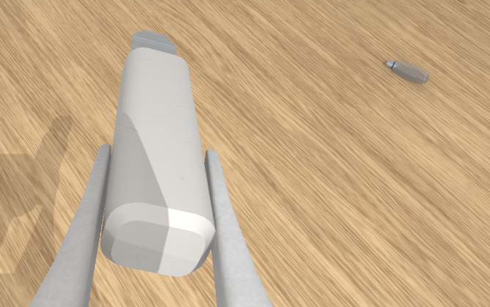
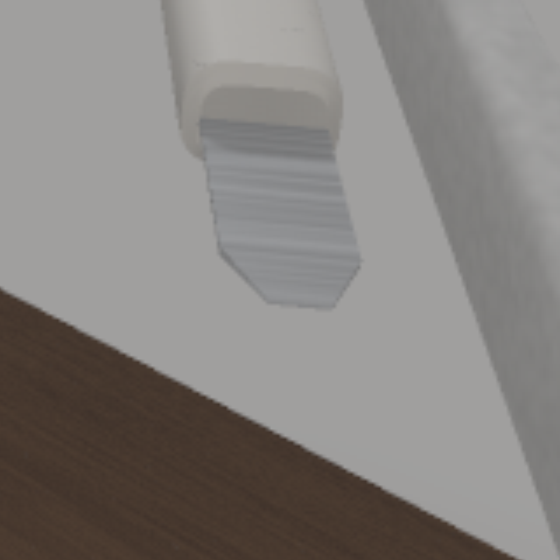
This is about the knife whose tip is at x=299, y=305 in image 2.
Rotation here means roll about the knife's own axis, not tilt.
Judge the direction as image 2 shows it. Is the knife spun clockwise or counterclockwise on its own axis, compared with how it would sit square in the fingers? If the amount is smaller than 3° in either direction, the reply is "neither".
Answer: Counterclockwise

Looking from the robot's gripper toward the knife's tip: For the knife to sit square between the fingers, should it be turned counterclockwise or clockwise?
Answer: Counterclockwise

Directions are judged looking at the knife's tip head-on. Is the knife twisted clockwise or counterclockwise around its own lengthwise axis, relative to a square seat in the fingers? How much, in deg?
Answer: Counterclockwise, 13°

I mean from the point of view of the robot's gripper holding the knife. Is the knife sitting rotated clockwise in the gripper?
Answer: Yes
